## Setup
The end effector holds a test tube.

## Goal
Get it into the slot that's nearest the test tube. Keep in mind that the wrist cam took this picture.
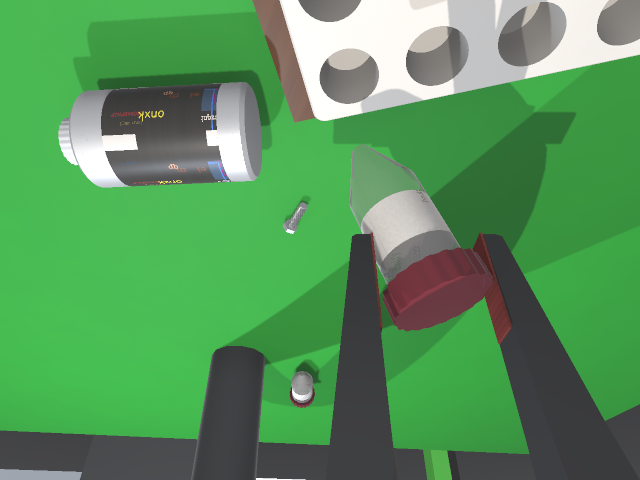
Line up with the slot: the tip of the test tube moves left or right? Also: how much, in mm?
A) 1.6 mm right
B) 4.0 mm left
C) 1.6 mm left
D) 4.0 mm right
C
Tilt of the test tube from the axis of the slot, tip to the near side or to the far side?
Near side
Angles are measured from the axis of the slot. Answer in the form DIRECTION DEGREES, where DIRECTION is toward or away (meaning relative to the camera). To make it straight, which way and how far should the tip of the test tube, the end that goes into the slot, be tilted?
away 7
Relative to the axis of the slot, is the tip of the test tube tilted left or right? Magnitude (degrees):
Left, 17 deg
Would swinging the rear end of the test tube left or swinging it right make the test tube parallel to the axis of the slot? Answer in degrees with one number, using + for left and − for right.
+17
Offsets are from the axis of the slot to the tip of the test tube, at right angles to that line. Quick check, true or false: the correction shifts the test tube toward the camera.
True
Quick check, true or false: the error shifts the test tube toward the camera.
False
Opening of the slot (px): (349, 77)
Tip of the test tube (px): (359, 150)
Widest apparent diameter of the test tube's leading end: 17 px
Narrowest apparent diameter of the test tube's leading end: 11 px
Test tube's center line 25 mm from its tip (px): (386, 199)
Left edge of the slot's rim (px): (319, 81)
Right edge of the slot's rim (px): (379, 73)
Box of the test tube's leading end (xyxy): [352, 144, 367, 157]
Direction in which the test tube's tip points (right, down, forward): [-0.31, -0.77, 0.55]
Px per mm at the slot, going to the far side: 2.2
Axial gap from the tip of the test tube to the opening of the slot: 42.0 mm
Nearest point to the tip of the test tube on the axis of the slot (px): (354, 138)
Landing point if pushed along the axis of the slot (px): (354, 89)
